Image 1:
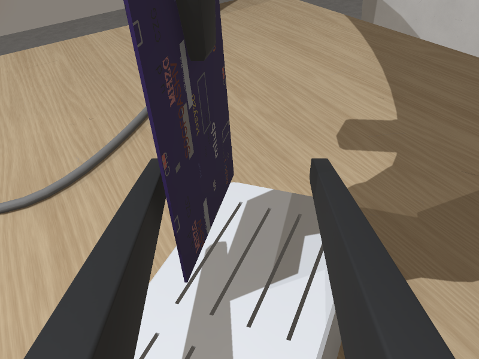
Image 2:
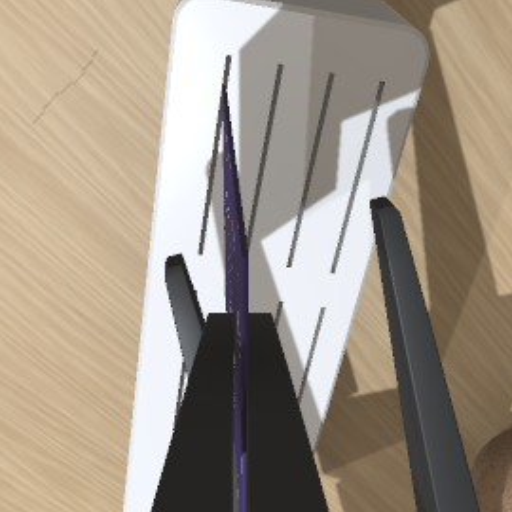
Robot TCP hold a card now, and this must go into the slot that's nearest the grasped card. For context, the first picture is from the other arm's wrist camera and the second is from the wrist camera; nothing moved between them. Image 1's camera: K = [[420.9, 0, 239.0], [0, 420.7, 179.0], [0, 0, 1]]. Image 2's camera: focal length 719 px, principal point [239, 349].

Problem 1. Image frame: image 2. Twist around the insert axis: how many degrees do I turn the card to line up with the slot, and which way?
9°, clockwise
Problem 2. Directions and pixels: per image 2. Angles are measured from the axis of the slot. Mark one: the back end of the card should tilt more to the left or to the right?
left
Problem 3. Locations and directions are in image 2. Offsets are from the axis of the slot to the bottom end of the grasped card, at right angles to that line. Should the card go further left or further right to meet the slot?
left
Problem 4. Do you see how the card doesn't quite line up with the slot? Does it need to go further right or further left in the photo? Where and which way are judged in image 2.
It needs to go further left.
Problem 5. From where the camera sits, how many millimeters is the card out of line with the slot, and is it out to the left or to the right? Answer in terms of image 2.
3 mm, to the right
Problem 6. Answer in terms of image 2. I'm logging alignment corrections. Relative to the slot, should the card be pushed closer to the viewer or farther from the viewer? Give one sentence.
It should be pushed closer to the viewer.
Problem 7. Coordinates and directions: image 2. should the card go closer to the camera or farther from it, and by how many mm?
closer to the camera, 3 mm
